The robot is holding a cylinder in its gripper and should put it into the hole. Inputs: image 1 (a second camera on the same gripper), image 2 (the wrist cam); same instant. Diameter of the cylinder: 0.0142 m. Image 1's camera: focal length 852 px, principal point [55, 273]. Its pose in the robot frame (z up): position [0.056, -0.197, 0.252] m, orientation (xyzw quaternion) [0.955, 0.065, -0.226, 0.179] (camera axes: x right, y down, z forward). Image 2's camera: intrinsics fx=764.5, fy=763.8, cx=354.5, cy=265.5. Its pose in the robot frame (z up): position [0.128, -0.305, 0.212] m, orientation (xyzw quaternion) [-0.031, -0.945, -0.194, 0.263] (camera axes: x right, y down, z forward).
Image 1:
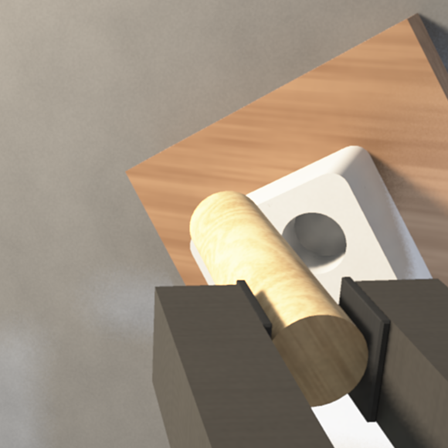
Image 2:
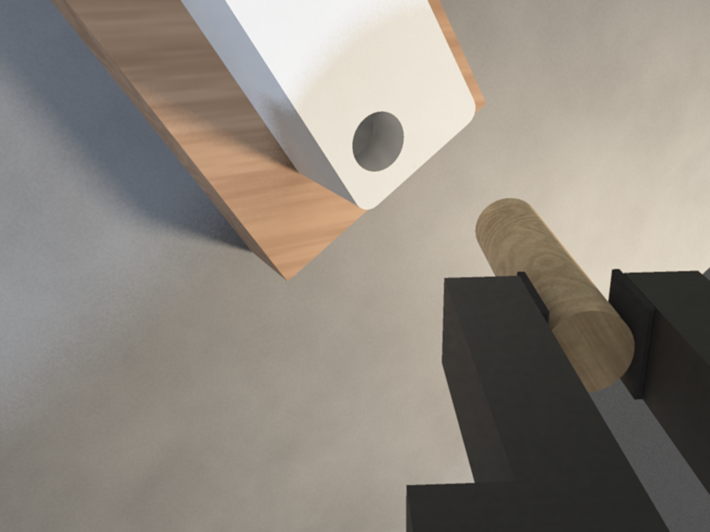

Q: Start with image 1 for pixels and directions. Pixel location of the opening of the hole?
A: [313, 243]

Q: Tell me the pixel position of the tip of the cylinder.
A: [225, 225]

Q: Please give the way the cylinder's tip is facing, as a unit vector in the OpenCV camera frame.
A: [-0.03, -0.38, 0.92]

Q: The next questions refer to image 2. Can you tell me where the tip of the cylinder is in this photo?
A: [507, 228]

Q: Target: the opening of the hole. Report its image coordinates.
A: [378, 141]

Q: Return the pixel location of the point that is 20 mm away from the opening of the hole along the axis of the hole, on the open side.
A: [426, 161]

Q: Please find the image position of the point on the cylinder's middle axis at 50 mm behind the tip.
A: [575, 333]

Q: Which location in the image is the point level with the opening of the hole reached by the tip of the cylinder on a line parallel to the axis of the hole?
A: [414, 185]

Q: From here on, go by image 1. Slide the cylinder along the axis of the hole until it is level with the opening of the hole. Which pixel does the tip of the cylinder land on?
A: [270, 184]

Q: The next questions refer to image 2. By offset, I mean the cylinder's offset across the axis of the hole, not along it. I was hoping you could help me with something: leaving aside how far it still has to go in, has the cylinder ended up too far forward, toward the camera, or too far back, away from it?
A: back

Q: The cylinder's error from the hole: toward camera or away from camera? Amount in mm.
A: Away from camera, 16 mm.

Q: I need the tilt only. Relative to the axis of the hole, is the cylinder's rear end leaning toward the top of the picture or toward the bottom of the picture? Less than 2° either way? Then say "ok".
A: Down

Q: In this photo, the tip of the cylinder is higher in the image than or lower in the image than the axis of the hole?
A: Lower

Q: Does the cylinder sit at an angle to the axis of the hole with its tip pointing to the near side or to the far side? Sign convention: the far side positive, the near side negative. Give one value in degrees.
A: 27

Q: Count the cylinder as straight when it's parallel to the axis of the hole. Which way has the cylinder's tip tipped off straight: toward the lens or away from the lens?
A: Away from the lens, by 27°.

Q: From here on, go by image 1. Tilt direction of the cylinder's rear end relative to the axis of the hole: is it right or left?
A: Right

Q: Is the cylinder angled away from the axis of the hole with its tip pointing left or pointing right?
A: Left
